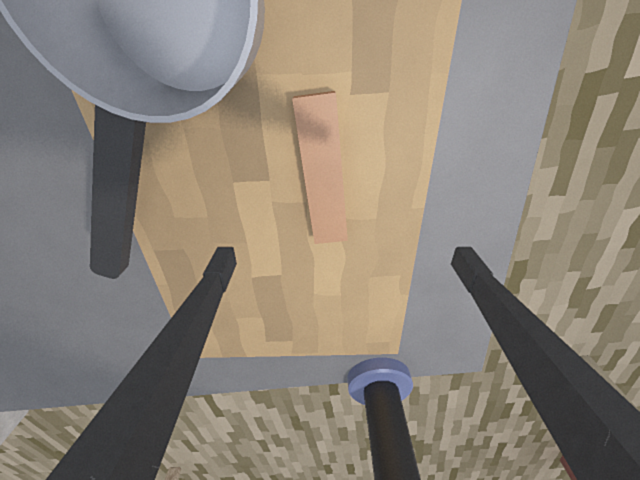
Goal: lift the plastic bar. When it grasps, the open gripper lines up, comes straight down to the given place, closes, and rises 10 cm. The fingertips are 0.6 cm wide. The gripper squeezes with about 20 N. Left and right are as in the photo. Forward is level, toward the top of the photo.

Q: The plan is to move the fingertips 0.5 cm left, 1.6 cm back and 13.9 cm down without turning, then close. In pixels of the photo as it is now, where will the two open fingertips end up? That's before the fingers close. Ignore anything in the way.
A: [274, 175] and [378, 175]

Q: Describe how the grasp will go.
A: It's held firmly, and lifts cleanly.

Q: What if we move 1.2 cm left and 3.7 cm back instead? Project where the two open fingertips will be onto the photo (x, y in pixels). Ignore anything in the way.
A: [221, 318] and [407, 318]

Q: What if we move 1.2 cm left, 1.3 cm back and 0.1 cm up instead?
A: [210, 281] and [417, 281]

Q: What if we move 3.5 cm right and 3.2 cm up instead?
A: [321, 315] and [604, 316]

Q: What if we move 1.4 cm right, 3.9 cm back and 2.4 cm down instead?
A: [284, 287] and [444, 287]

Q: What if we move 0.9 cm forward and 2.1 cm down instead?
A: [244, 212] and [439, 212]

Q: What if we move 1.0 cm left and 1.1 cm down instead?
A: [218, 241] and [418, 241]
